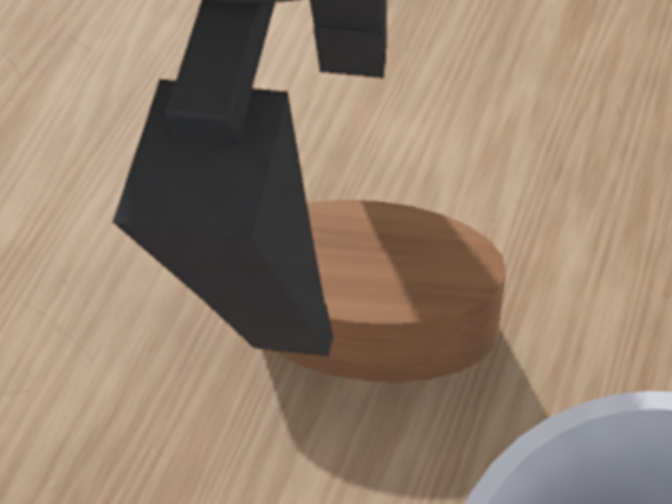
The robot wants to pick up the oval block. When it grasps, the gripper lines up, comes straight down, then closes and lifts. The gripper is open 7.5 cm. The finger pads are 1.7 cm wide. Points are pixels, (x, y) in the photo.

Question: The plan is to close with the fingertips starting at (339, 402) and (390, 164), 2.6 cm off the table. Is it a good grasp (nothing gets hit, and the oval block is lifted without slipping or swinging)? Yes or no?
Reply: Yes
